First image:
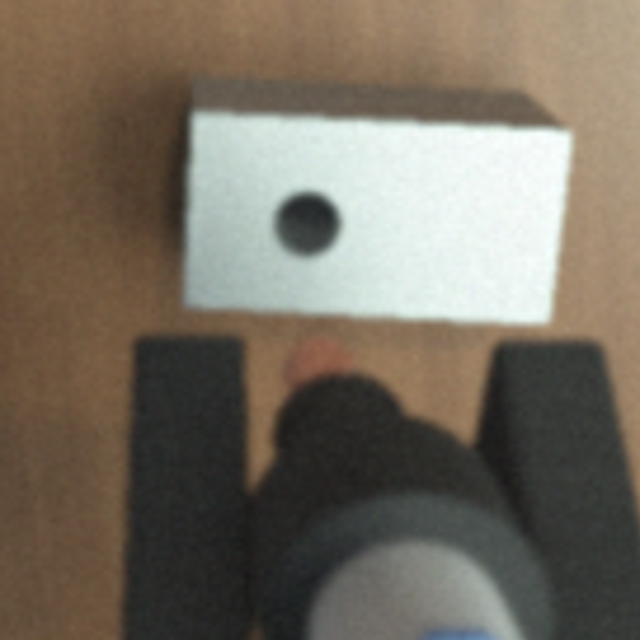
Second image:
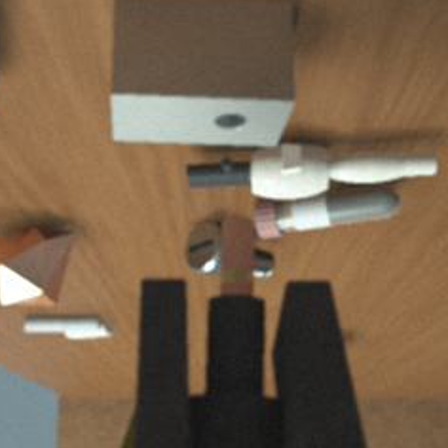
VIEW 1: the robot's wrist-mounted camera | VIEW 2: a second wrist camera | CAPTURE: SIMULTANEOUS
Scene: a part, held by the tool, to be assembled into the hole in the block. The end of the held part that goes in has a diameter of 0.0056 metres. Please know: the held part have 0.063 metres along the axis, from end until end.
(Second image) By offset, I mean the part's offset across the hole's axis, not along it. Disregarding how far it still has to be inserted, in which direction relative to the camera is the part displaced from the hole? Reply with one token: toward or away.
toward

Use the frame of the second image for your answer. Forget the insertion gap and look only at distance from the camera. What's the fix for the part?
Move it away from the camera.

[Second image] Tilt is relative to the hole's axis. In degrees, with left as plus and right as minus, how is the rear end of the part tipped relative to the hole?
+2°

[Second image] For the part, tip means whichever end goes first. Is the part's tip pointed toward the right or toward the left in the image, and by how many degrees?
Toward the right, 2°
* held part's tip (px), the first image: [317, 370]
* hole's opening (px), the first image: [307, 224]
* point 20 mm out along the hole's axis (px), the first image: [324, 287]
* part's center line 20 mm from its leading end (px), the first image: [351, 467]
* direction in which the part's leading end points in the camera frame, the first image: [-0.06, -0.31, 0.95]
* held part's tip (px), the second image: [238, 221]
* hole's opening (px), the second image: [231, 121]
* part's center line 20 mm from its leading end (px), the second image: [235, 335]
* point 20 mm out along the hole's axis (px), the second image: [232, 220]
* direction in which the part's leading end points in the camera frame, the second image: [0.05, -0.96, 0.26]
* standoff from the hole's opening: 2.25 cm
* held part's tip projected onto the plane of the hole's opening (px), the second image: [236, 105]
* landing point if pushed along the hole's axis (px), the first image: [300, 288]

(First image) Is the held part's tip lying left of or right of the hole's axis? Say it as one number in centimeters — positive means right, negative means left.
-0.20

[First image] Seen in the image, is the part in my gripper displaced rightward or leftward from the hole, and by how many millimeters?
Leftward, 2.0 mm
